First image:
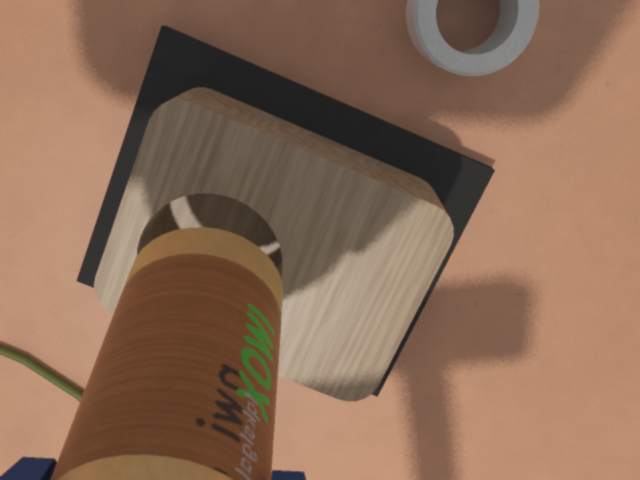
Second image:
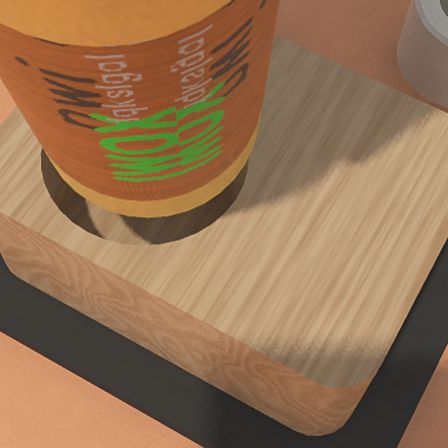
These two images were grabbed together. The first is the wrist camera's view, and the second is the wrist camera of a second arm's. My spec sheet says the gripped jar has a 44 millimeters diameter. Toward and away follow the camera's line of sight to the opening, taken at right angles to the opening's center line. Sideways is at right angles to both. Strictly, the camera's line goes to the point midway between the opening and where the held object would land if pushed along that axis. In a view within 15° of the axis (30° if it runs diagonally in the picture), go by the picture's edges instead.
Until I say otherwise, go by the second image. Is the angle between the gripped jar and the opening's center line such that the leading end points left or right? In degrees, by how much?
right, 3 degrees

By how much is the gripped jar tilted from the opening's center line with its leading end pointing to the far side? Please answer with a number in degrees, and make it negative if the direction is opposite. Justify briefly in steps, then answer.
If it were straight, the gripped jar would be seen about 37° from end-on
It's seen about 22° from end-on
Its rear end leans 37 - 22 = 15° to the near side, so its leading end points to the far side
Answer: +15

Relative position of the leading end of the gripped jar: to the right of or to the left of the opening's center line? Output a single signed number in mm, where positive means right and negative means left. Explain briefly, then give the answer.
Leading end at (150, 114), opening at (145, 154)
Gap along the axis ≈ 15.9 mm
Pushed straight in, it lands at (153, 158)
Its miss has a component of 8.0 px right
Scale that way ≈ 4.57 px/mm
Offset = 8.0 / 4.57 = 1.8 mm
Answer: +1.8

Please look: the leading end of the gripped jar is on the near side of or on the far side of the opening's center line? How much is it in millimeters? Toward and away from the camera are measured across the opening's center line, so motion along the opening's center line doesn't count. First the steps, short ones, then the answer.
The second image: leading end at (150, 114), opening at (145, 154)
The first image: leading end at (207, 286), opening at (209, 264)
Let g be the gap along the axis, d the offset away from the second image's camera, and s the offset to the right in the second image
s ≈ 1.7 mm
In the second image it looks 7.8 mm out along the axis: 0.57 g + 0.82 d - 0.01 s = 7.8
In the first image it looks 6.1 mm out along the axis: 0.39 g - 0.71 d - 0.59 s = 6.1
Solving: g = 15.7 mm, d = -1.4 mm
Answer: near side, 1.4 mm
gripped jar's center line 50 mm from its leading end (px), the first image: (178, 422)
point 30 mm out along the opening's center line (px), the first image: (190, 303)
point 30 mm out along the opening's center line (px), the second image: (136, 61)
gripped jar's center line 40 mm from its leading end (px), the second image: (131, 17)
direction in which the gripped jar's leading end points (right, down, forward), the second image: [-0.01, 0.15, 0.99]
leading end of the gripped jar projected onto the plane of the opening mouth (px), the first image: (216, 267)

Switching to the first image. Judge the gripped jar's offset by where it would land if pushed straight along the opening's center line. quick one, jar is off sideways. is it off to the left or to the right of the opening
to the right

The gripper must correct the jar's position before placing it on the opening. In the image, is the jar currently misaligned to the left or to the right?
To the right
